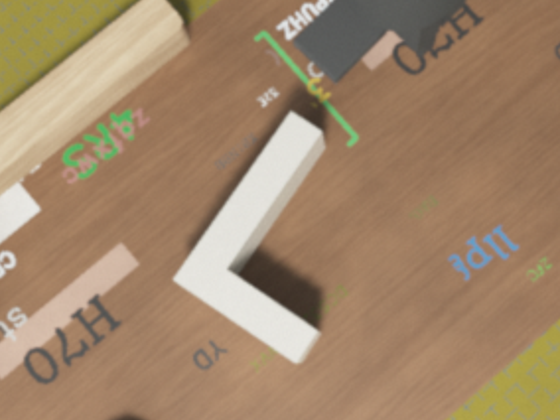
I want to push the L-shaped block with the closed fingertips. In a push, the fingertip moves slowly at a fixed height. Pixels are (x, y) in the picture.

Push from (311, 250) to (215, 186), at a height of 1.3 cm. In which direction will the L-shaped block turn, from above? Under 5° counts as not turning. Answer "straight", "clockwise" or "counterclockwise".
counterclockwise
